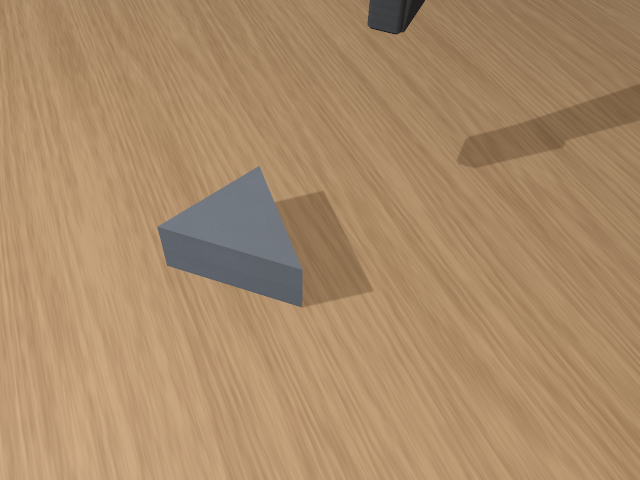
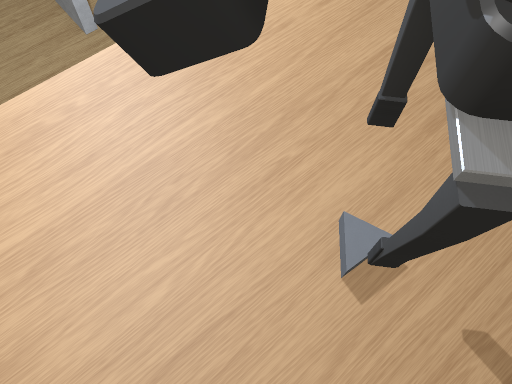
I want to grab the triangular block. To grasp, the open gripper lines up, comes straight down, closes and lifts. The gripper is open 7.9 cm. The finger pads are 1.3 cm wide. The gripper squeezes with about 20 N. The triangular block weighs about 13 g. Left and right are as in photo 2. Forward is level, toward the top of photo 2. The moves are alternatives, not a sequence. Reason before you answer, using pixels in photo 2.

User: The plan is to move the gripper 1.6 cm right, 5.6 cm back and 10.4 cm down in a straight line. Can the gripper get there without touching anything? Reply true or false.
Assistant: Path of the gripper's tip: (381, 185) to (370, 324)
Height above the table: 9.8 cm to -0.6 cm
After 9.3 cm, a finger hits the triangular block at (382, 237).
Answer: false

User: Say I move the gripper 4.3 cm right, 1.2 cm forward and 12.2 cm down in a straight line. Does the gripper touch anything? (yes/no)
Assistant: Path of the gripper's tip: (381, 185) to (387, 241)
Height above the table: 9.8 cm to -2.4 cm
After 10.5 cm, a finger hits the table at (376, 181).
Answer: yes

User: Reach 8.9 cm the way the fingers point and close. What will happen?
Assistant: Open fingertips: (344, 295) and (346, 193)
Their height above the table: 0.9 cm
Way in: clear.
The fingers overlap it by 0.9 cm from their tips.
Width at the pads: 4.5 cm
Once gripped, the pads press on it head-on.
Weight: about 13 g
Center of mass: (358, 242), 1.0 cm horizontally from the middle of where it's gripped
The pads can hold that.
Answer: It's held firmly, and lifts cleanly.

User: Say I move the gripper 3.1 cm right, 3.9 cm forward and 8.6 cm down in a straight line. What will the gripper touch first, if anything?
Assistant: Path of the gripper's tip: (381, 185) to (381, 192)
Height above the table: 9.8 cm to 1.2 cm
After 9.3 cm, a finger hits the triangular block at (372, 247).
Answer: The triangular block
